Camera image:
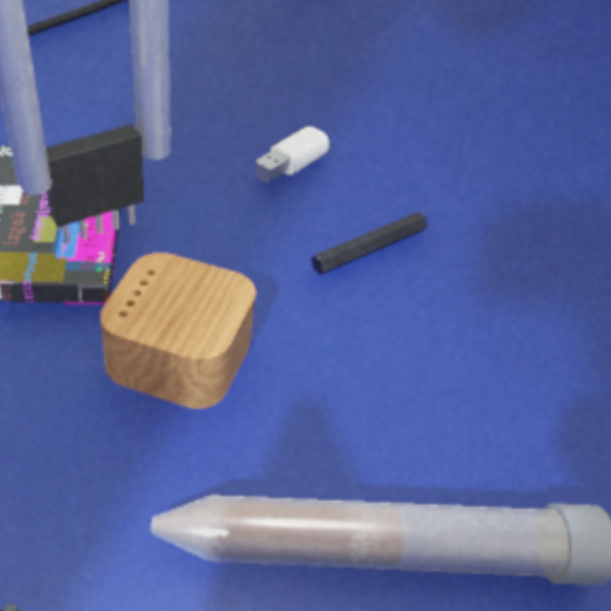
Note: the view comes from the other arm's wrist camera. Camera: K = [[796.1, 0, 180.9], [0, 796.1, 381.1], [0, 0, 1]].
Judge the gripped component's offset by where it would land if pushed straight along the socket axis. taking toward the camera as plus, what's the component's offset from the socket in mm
-5.1 mm
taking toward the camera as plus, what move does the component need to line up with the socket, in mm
+5.1 mm
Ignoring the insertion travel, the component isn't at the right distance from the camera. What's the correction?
Bring it closer to the camera.
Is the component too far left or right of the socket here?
left
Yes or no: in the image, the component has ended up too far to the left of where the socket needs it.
Yes
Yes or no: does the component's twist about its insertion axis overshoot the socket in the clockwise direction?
Yes
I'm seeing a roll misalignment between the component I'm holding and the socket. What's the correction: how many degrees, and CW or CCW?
41.5° CCW
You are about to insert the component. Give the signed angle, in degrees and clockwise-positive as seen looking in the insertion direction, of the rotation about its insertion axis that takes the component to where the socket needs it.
-41.5°
